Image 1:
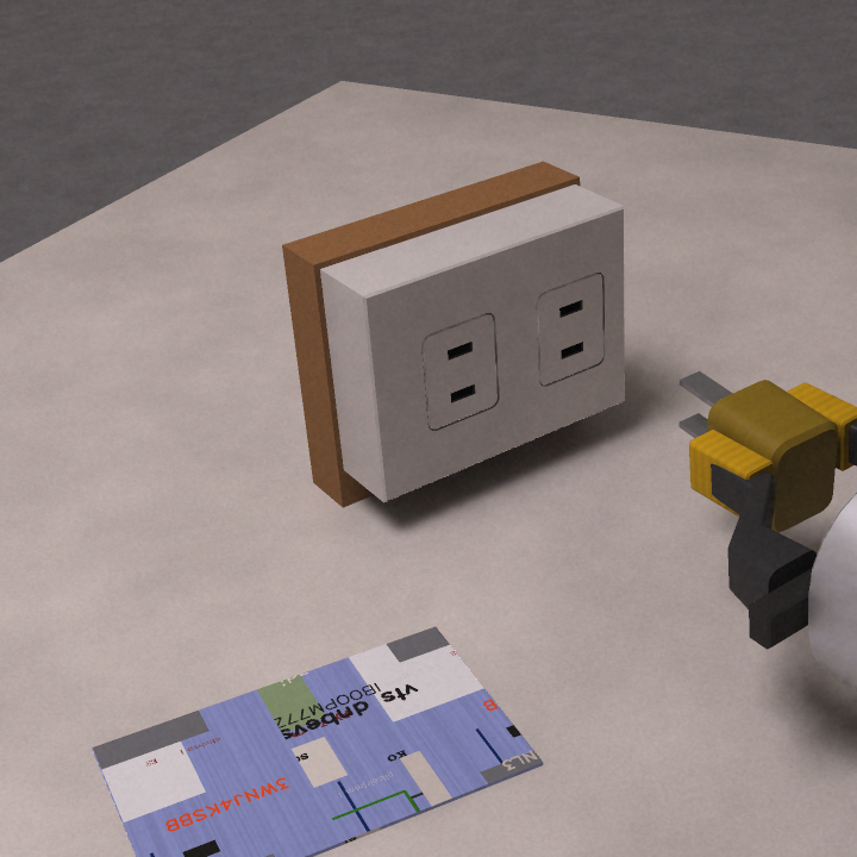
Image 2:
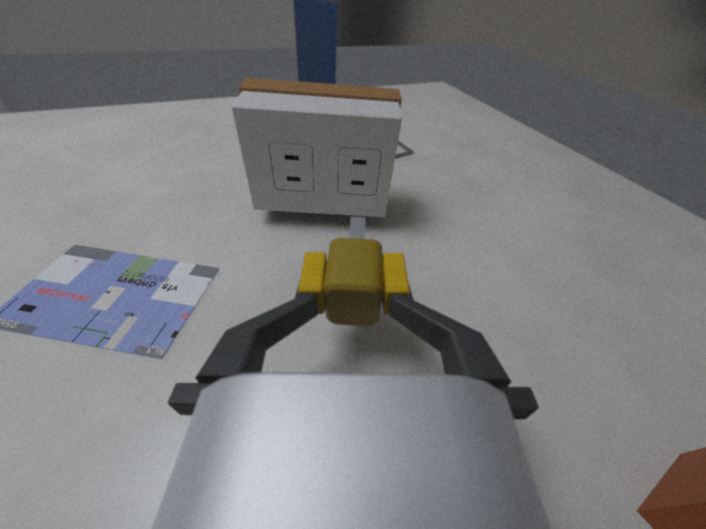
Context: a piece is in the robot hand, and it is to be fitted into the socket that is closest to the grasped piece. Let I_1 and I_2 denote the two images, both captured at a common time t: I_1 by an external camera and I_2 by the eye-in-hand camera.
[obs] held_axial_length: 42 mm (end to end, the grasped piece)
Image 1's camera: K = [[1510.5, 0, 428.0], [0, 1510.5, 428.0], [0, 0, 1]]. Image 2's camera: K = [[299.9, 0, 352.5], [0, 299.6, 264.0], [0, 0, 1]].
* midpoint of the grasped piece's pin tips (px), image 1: (688, 398)
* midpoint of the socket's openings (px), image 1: (571, 329)
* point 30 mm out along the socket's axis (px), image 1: (644, 370)
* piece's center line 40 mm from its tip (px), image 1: (799, 476)
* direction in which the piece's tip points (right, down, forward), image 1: [-0.52, -0.46, 0.72]
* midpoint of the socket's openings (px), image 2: (358, 172)
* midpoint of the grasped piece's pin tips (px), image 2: (358, 228)
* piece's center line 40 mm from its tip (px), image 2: (352, 304)
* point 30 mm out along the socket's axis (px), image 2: (358, 204)
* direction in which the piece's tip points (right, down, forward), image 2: [0.06, -0.76, 0.64]
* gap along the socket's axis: 47 mm
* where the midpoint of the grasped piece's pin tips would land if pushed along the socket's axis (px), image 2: (357, 174)
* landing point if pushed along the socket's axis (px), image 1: (570, 332)

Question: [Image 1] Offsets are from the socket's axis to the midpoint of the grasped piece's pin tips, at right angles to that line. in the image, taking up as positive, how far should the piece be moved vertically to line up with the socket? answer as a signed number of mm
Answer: +1 mm

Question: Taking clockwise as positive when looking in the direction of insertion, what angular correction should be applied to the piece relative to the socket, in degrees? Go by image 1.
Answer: 3°

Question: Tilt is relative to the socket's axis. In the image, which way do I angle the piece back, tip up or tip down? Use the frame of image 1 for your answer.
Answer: Tip down
